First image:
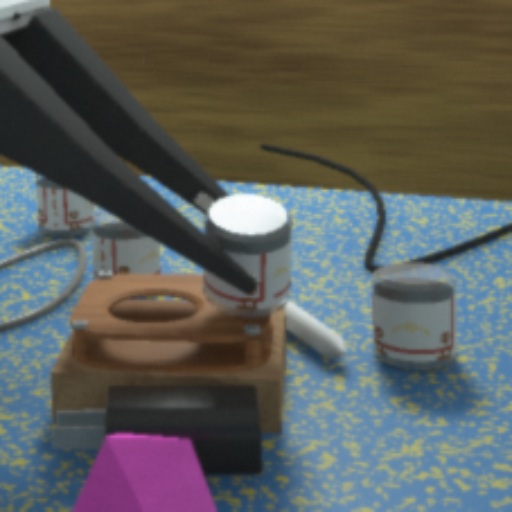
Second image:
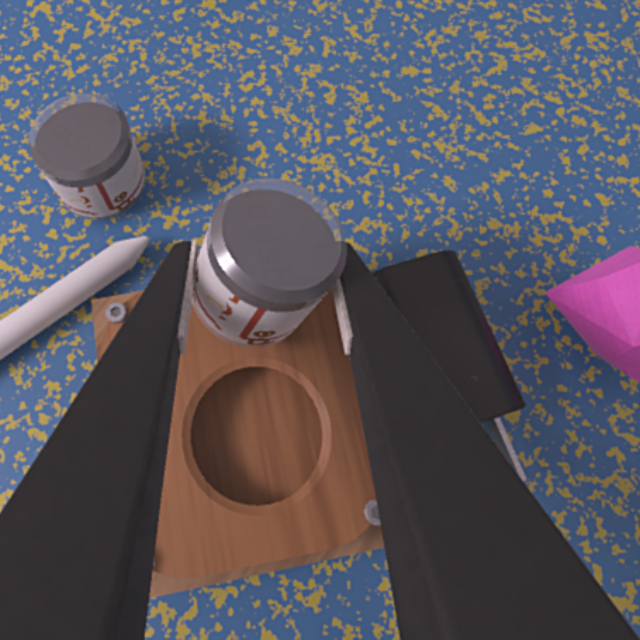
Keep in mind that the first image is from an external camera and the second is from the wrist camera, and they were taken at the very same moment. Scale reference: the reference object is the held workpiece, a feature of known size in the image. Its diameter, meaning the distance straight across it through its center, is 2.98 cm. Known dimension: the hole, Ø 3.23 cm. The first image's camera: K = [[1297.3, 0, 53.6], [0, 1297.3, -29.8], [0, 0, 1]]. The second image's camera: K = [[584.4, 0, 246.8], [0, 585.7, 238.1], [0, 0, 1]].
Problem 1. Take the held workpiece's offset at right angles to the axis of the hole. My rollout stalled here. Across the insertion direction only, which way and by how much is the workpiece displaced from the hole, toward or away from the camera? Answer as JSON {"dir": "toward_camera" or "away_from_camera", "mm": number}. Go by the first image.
{"dir": "toward_camera", "mm": 7.2}
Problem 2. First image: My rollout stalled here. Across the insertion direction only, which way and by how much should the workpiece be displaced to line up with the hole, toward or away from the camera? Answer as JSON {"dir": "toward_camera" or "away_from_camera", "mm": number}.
{"dir": "away_from_camera", "mm": 7.2}
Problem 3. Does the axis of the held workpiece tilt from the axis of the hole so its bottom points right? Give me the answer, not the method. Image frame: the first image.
No
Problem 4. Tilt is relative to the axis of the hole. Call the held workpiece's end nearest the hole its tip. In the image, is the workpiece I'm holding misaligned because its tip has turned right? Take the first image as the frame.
No
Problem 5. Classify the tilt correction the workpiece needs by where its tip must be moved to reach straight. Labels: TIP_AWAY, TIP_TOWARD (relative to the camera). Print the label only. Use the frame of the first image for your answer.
TIP_TOWARD
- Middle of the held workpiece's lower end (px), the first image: [246, 296]
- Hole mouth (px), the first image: [153, 305]
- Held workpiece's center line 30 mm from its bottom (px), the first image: [248, 220]
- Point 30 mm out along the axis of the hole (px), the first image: [150, 222]
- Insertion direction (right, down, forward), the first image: [0.04, 1.00, 0.08]
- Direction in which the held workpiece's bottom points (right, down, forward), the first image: [0.03, 0.94, 0.34]
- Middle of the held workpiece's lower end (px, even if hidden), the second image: [246, 294]
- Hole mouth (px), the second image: [256, 432]
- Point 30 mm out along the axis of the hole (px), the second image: [257, 422]
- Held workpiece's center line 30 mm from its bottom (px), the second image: [279, 239]
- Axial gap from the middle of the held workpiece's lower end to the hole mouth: 0.0052 m
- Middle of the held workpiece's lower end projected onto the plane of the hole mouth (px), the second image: [246, 299]
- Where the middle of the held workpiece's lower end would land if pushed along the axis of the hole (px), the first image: [246, 311]
